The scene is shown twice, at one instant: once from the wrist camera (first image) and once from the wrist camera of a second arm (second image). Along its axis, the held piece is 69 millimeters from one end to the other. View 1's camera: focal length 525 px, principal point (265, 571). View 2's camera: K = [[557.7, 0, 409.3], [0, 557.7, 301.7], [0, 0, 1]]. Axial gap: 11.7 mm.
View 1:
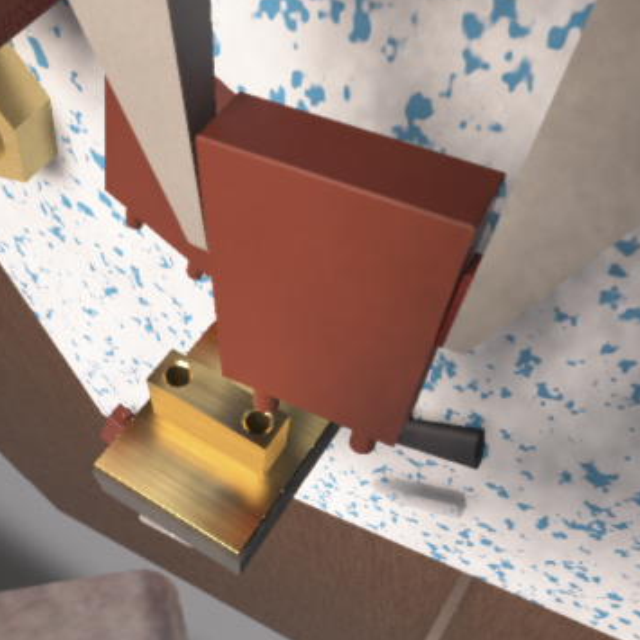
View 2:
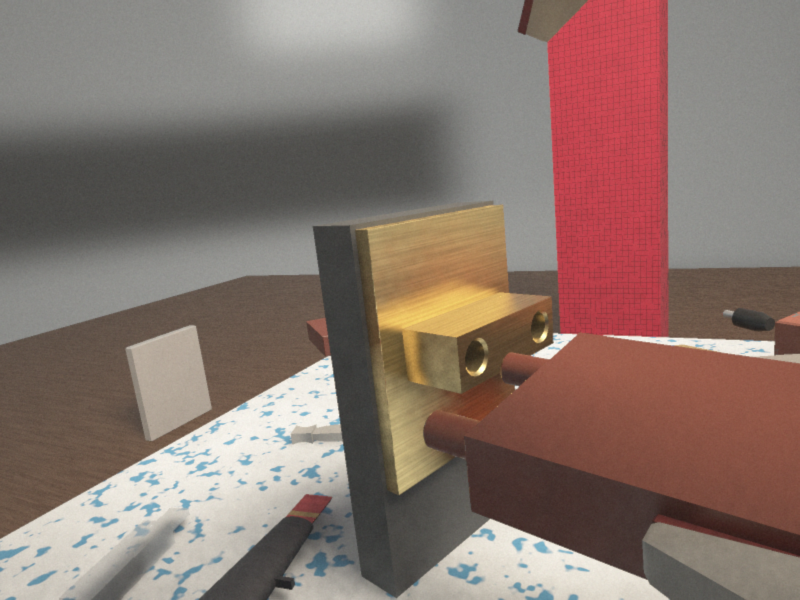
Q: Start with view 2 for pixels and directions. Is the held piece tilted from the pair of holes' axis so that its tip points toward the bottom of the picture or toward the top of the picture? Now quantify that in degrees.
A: 0 deg
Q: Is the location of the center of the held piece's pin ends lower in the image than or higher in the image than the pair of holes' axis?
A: lower
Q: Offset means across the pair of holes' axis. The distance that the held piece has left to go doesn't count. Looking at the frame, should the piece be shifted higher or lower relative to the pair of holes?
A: Higher
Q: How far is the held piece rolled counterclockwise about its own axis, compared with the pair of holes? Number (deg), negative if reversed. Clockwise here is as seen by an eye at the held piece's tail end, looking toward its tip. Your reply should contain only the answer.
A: 4
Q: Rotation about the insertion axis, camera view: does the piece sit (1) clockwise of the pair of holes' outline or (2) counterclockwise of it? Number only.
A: 2
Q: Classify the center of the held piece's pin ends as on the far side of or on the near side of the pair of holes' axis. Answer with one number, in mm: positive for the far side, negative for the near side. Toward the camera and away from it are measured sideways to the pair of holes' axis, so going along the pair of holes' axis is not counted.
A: -28.8
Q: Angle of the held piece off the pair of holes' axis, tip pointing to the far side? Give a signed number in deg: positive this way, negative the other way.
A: -6
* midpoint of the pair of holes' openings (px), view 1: (217, 397)
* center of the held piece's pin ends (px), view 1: (313, 424)
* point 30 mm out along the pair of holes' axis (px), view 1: (212, 326)
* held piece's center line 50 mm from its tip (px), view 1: (334, 261)
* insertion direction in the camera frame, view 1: [-0.05, 0.29, 0.96]
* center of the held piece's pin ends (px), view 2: (473, 395)
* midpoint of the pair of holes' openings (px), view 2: (510, 340)
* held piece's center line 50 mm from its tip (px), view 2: (741, 459)
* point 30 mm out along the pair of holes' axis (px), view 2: (620, 356)
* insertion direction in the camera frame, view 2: [-0.72, -0.08, 0.69]
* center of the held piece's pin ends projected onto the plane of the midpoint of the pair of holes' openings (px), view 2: (432, 385)
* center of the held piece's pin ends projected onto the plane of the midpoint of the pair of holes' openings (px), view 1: (308, 445)
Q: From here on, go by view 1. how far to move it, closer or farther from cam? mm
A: farther, 14.3 mm
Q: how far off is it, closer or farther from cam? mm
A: closer, 14.3 mm
